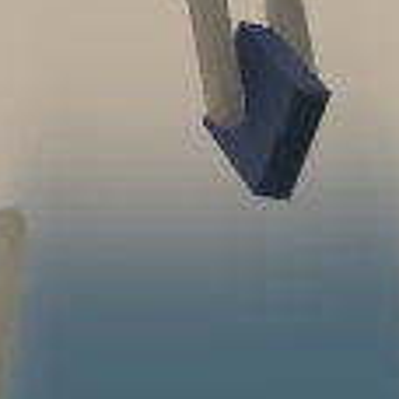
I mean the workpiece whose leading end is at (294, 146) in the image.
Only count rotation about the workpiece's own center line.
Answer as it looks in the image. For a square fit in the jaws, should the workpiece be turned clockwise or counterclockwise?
counterclockwise
